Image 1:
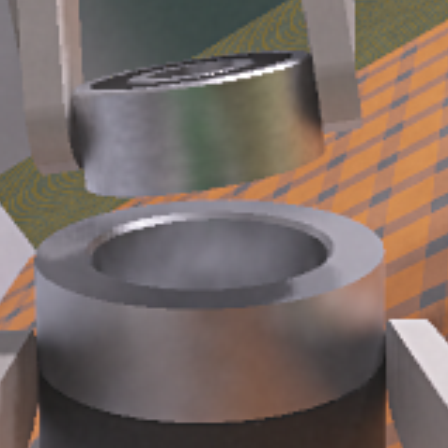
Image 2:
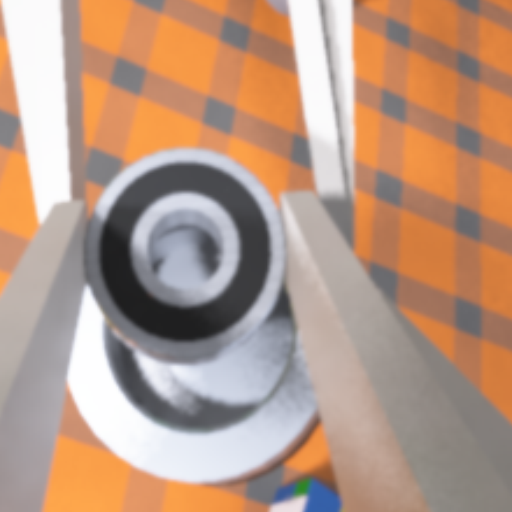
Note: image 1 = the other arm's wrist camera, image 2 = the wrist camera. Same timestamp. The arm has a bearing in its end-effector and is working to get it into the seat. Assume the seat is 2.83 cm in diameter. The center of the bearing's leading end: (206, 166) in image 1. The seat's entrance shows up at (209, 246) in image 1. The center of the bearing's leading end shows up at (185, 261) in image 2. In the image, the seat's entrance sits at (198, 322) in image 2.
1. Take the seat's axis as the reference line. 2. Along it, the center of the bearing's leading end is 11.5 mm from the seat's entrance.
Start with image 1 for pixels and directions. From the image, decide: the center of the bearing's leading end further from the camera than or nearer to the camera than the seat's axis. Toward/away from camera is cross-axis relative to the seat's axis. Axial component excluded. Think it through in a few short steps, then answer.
Leading end at (206, 166), seat at (209, 246)
Gap along the axis ≈ 11.5 mm
Pushed straight in, it lands at (208, 264)
Its miss has a component of 17.5 px nearer to the camera
Scale that way ≈ 2.71 px/mm
Offset = 17.5 / 2.71 = 6.5 mm
So: Nearer
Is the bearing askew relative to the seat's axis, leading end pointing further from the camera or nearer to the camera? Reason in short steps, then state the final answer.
If it were straight, the bearing would be seen about 76° from end-on
It's seen about 80° from end-on
Its back end leans 80 - 76 = 4° further from the camera, so its leading end points nearer to the camera
So: Nearer
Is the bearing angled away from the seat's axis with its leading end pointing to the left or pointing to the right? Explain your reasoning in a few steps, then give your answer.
Leading end at (206, 166)
10 mm back along its center line: (193, 79)
If it were straight, that would be at (204, 79)
The difference has a component of 11.5 px to the left
At about 8.83 px/mm, that's 11.5 / 8.83 = 1.3 mm
Its back end leans asin(1.3 / 10) = 7° that way, so its leading end points to the right
So: Right
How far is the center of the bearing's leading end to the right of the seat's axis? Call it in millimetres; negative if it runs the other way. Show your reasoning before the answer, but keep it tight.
Leading end at (206, 166), seat at (209, 246)
Gap along the axis ≈ 11.5 mm
Pushed straight in, it lands at (208, 264)
Its miss has a component of 1.6 px to the left
Scale that way ≈ 8.55 px/mm
Offset = 1.6 / 8.55 = 0.2 mm
So: -0.2
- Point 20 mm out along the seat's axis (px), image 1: (206, 82)
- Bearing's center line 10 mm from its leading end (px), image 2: (185, 249)
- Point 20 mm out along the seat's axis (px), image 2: (179, 297)
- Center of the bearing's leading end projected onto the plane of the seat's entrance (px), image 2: (196, 277)
